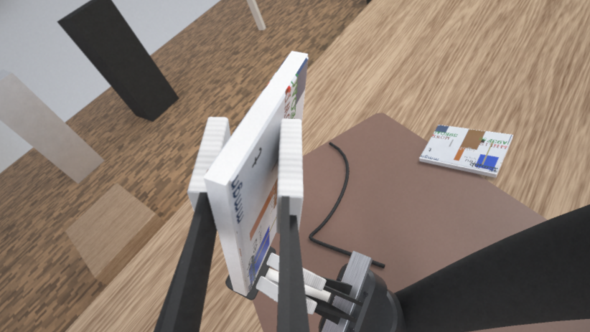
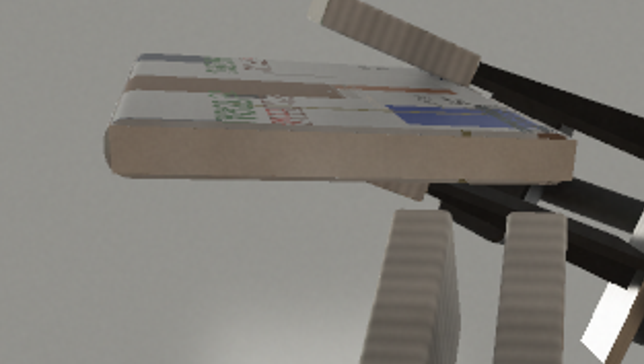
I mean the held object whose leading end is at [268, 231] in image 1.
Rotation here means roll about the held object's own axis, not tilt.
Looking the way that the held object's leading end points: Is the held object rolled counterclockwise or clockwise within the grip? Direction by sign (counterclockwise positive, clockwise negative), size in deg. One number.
-19
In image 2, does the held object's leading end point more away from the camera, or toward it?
toward
